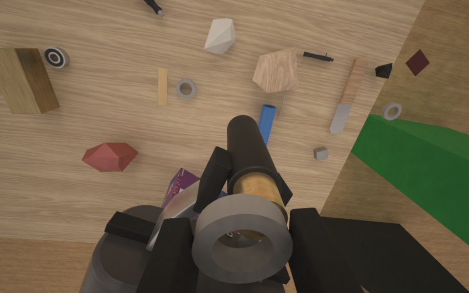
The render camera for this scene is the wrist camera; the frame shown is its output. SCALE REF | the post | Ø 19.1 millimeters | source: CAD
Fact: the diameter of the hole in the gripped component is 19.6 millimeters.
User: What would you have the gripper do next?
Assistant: Shift the gripped component 8 mm right and 1 mm towards the camera. Then push it straight on.
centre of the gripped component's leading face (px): (240, 229)
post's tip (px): (261, 221)
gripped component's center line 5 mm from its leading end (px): (241, 241)
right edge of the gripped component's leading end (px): (284, 223)
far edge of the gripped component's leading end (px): (245, 258)
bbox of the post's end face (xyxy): [234, 200, 287, 240]
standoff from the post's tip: 1 mm
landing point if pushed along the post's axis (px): (240, 226)
